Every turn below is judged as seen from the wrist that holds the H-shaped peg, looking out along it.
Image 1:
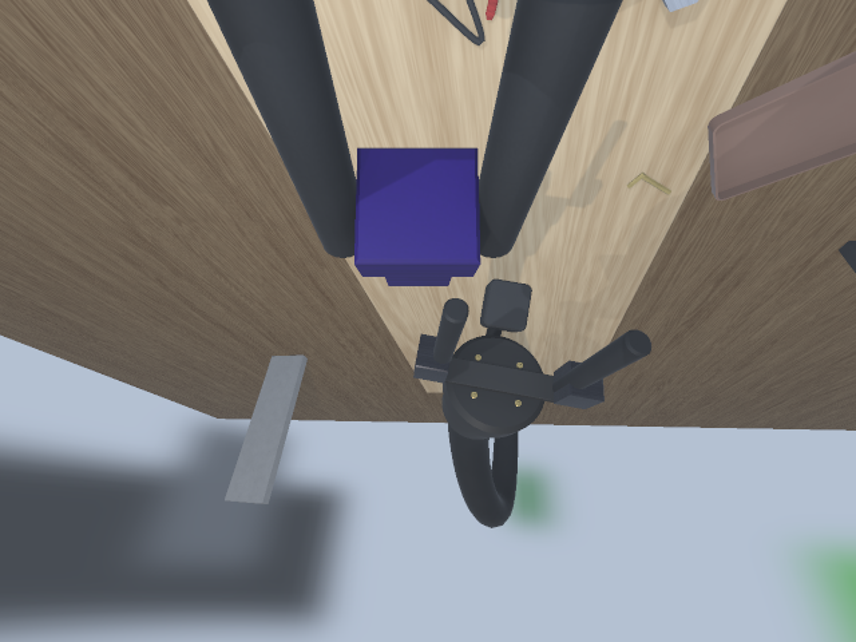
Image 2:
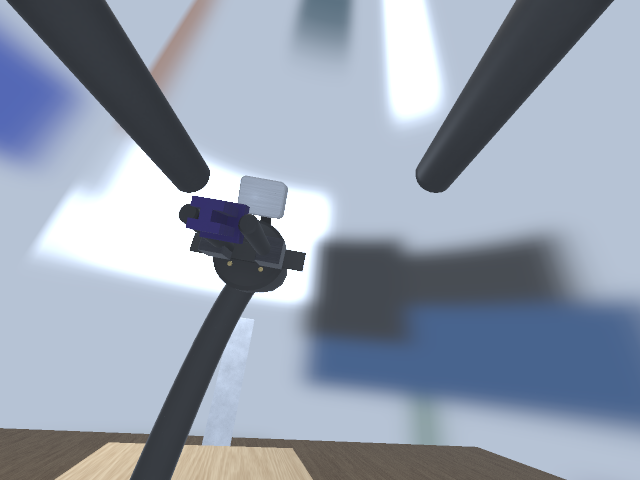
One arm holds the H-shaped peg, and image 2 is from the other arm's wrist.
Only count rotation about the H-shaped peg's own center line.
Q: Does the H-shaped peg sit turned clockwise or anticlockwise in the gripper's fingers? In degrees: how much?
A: 0 degrees
